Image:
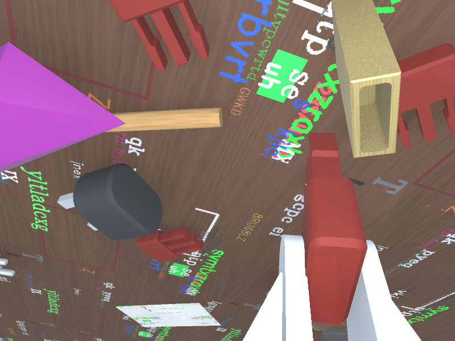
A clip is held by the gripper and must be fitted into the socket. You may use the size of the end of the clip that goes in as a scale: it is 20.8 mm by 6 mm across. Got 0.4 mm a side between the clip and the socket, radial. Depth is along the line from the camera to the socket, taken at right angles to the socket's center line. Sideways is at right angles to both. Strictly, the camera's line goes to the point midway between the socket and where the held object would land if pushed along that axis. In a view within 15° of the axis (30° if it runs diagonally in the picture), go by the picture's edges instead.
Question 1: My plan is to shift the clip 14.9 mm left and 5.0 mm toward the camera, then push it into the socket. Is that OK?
No. That move goes the wrong way. Tilt the clip's back end 10 degrees away from the camera, pivoting on its tip. Roll it 12 degrees counterclockwise, as seen from its back end. Shift the clip 14.9 mm right and 5.0 mm toward the camera. Then slide it straight in.

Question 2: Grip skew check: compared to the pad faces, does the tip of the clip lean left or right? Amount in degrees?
Right, 3 degrees

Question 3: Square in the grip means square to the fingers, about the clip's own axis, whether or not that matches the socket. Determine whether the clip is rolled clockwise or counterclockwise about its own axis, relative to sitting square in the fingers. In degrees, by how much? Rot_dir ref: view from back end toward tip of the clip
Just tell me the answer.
Counterclockwise, 4 degrees
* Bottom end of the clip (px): (318, 163)
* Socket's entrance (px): (374, 121)
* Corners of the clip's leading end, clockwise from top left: (309, 132), (335, 133), (326, 191), (303, 190)
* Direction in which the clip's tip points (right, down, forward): [0.14, -0.62, 0.77]
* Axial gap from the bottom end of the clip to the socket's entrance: 6.3 mm
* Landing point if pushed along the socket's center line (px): (316, 146)
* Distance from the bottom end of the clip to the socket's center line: 15.7 mm
